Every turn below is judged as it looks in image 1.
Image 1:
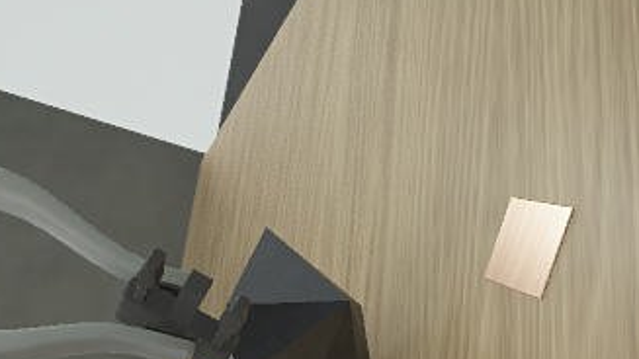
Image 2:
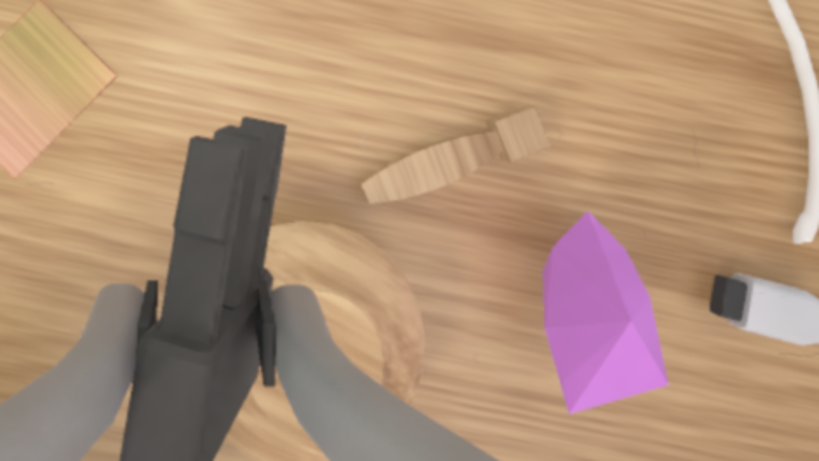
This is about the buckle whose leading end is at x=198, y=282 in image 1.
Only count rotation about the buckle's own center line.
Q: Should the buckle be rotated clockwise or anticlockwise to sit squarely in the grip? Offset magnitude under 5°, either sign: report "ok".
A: Anticlockwise
